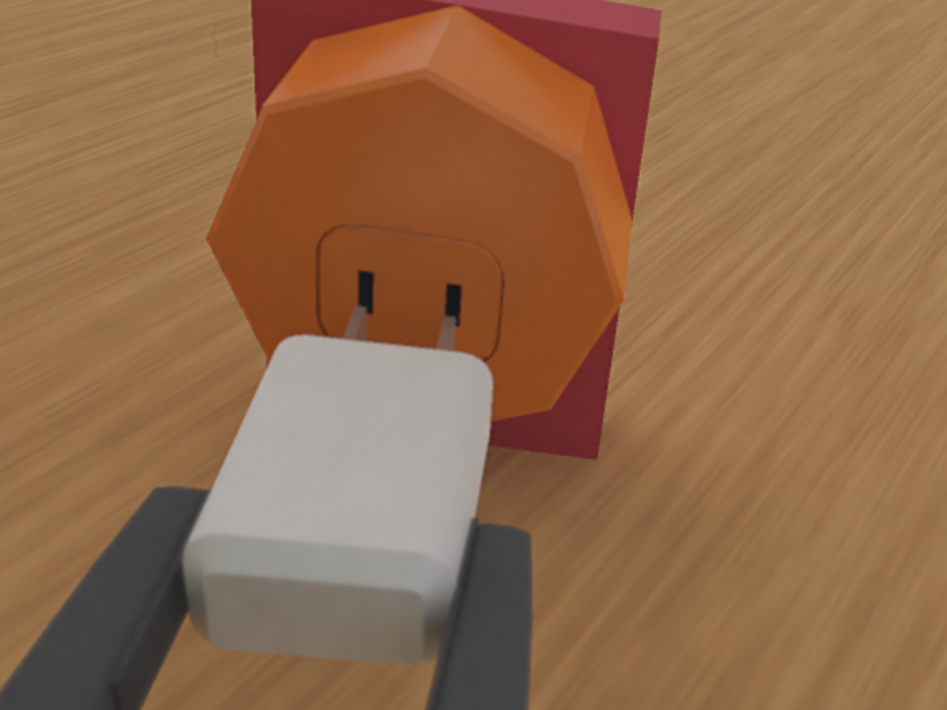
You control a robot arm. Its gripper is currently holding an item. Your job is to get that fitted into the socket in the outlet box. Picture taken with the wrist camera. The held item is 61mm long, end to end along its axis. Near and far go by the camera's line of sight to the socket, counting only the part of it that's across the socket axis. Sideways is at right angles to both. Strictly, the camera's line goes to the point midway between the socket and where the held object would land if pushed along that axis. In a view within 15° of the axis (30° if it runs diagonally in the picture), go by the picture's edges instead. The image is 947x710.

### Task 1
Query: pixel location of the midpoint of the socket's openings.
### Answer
(409, 298)
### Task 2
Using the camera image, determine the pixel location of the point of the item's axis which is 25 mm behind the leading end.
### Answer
(375, 427)
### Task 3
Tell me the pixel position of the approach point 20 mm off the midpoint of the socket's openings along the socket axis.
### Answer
(381, 371)
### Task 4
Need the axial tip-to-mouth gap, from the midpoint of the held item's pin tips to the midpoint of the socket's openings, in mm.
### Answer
3.3
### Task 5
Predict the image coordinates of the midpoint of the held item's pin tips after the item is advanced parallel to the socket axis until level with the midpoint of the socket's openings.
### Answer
(409, 317)
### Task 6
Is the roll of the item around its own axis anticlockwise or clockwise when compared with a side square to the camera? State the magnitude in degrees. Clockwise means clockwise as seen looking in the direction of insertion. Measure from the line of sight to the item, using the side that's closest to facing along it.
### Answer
13° anticlockwise
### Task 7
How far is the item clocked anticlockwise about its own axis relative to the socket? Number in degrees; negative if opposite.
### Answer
1
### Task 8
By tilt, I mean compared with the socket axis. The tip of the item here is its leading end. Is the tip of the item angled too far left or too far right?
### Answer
Too far left
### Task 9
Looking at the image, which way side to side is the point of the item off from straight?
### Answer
Left
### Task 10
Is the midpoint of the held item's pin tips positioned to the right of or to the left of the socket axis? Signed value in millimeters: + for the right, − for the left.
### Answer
1.0
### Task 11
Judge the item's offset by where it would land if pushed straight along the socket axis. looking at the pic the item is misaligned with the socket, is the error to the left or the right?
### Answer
to the right
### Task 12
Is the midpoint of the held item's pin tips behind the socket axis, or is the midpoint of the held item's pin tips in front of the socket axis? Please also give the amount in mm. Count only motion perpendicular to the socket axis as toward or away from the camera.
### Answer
3.1 mm behind
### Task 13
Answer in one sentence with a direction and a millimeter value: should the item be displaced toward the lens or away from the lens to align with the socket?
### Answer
It should be displaced 3.1 mm toward the lens.
